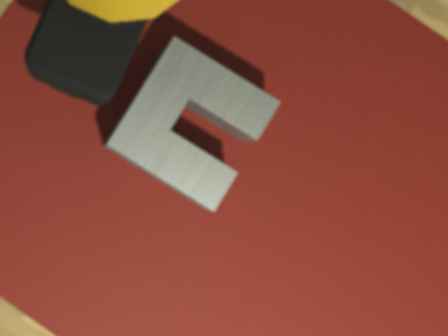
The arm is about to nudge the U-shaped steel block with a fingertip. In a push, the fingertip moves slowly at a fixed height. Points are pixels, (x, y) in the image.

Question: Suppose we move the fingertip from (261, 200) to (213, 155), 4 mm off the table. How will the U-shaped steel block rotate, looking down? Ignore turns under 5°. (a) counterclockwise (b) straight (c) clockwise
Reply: b
